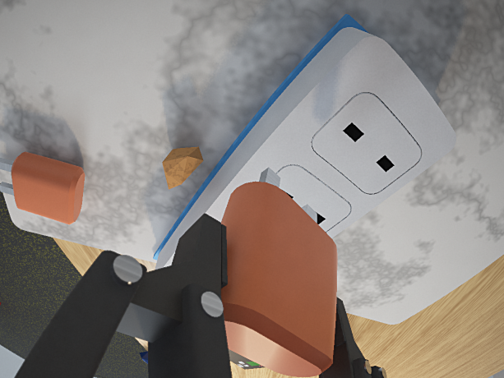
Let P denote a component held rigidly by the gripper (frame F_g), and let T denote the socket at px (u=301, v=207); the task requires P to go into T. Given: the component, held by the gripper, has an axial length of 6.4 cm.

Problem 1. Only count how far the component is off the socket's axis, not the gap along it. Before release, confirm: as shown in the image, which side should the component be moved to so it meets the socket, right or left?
Right

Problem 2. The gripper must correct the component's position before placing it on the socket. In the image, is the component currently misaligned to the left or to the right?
To the left

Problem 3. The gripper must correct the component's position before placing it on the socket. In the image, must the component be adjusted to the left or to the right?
To the right

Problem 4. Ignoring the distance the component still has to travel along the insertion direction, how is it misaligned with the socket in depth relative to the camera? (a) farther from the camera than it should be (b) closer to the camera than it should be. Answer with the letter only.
b

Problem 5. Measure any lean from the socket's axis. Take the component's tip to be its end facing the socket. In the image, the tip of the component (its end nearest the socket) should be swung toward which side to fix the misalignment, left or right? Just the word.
left

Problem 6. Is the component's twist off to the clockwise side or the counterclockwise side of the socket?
clockwise

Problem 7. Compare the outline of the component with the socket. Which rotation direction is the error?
Clockwise

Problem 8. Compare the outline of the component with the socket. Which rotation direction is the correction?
Counterclockwise
